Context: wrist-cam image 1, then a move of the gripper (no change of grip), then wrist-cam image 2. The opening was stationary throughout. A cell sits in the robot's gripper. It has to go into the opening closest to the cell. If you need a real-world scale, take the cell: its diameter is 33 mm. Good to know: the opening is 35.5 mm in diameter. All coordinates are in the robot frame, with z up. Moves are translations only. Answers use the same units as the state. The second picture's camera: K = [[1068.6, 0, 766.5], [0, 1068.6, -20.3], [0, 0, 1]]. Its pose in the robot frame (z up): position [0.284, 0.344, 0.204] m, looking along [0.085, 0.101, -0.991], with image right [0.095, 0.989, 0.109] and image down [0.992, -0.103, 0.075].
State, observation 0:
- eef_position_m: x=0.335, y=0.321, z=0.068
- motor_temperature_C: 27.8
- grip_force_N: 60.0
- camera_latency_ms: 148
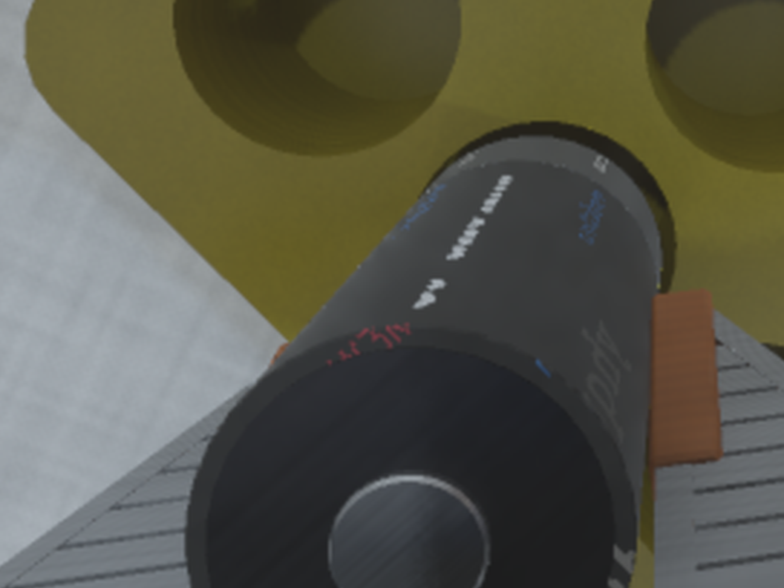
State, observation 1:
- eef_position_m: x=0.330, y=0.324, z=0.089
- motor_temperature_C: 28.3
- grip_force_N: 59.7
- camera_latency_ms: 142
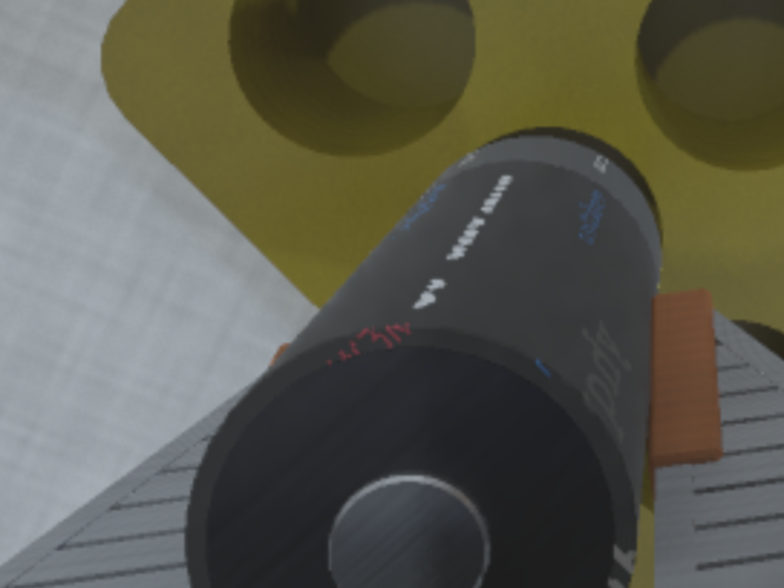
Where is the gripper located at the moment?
x=0.330, y=0.324, z=0.089
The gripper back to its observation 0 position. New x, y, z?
x=0.335, y=0.321, z=0.068
